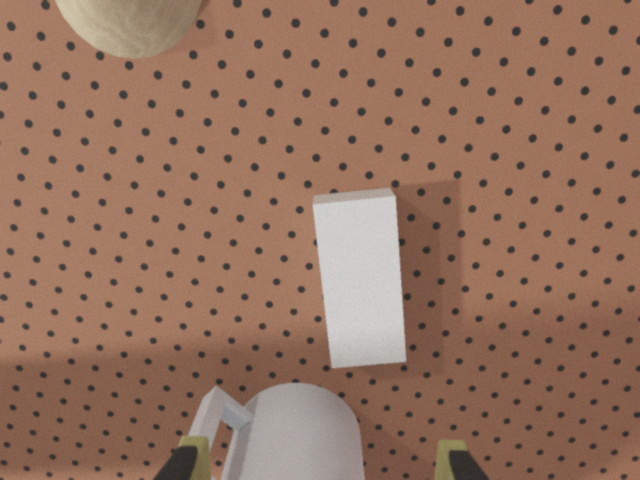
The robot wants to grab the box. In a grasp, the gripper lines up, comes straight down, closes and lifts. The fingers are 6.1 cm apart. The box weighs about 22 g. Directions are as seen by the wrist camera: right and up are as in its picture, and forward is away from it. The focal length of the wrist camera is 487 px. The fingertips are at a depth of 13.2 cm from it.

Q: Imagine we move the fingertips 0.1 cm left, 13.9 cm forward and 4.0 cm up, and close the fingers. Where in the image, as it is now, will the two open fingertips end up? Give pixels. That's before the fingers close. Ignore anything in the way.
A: [265, 276] and [375, 277]

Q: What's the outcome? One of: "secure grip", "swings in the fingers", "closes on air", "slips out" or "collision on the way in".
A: collision on the way in
